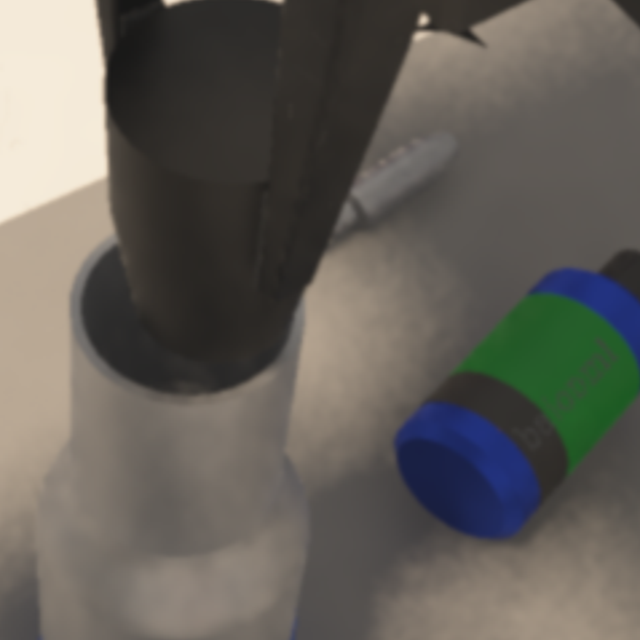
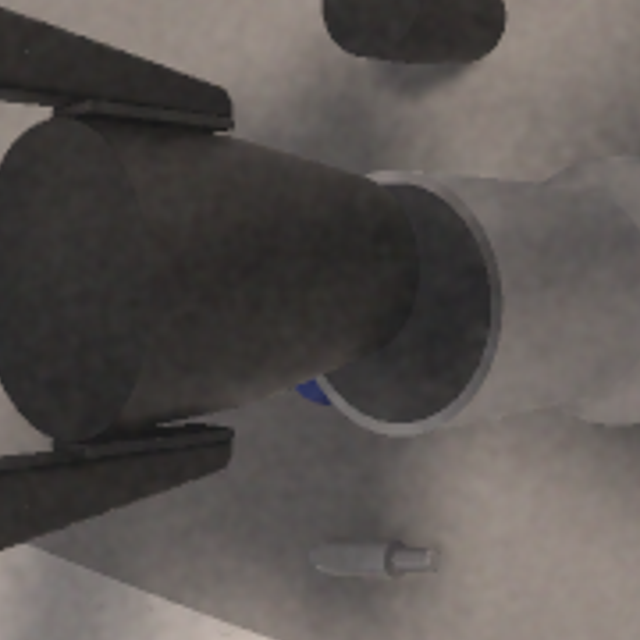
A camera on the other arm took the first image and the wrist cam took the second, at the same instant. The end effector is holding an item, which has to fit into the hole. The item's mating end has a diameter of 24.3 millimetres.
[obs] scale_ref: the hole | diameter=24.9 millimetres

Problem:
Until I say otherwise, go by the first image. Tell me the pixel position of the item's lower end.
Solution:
(214, 297)

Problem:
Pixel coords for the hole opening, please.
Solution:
(187, 306)

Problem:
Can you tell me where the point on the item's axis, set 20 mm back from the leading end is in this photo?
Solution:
(224, 180)

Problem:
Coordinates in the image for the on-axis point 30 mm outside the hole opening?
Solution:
(198, 137)

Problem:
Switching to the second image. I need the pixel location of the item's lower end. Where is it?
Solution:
(347, 266)

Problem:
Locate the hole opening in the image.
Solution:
(391, 303)

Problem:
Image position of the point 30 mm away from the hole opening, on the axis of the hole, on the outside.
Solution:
(164, 315)

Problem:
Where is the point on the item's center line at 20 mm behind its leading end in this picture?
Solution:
(193, 273)

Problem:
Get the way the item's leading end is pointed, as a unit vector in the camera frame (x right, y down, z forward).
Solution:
[0.76, -0.04, 0.65]

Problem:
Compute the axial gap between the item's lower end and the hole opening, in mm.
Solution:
6

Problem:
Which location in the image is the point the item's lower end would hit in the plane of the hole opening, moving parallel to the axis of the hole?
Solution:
(383, 265)

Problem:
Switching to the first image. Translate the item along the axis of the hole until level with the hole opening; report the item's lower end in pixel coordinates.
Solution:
(212, 326)

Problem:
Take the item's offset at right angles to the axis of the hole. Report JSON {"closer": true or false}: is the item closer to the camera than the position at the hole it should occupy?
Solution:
{"closer": true}

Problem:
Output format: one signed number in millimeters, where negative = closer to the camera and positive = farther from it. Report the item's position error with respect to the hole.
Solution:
-3
